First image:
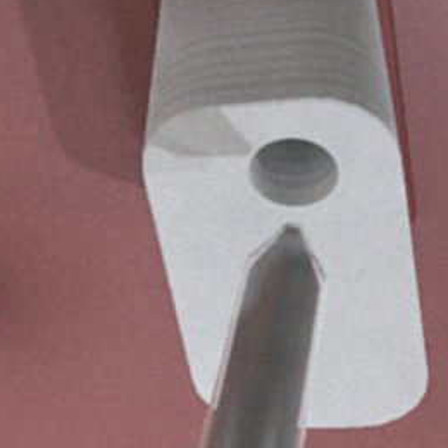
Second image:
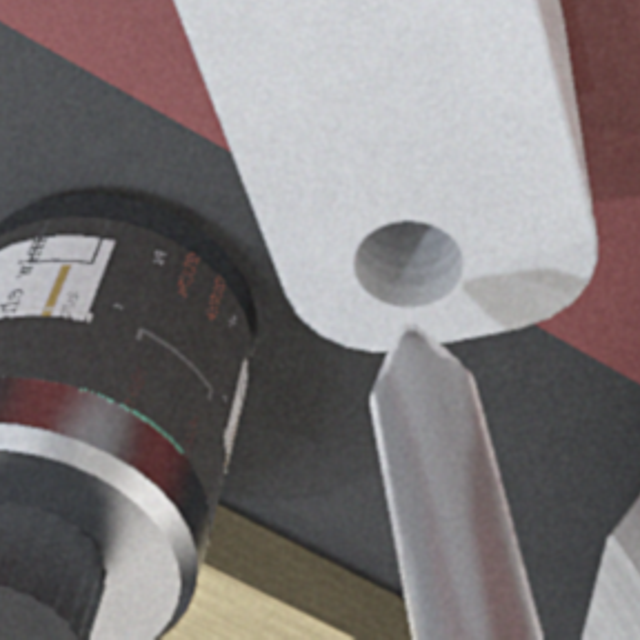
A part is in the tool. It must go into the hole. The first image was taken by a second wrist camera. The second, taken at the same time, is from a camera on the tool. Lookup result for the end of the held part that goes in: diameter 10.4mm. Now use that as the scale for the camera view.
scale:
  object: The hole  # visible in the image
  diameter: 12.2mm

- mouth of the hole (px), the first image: (293, 172)
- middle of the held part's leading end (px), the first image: (294, 228)
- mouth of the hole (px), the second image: (408, 264)
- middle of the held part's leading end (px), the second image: (409, 332)
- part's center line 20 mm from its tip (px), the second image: (441, 476)
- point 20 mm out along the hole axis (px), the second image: (406, 394)
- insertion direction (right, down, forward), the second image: [0.00, -0.48, 0.88]
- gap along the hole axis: 11 mm
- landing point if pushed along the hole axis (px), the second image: (410, 263)
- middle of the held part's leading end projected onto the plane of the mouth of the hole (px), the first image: (291, 173)
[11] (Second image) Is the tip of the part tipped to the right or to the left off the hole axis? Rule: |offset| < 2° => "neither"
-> left
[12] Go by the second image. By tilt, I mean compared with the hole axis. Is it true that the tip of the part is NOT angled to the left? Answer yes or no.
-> no
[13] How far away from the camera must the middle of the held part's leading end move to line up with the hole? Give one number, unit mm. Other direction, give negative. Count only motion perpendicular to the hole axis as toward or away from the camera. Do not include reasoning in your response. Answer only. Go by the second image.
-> 0
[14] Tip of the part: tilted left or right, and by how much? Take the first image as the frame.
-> Right by 9°
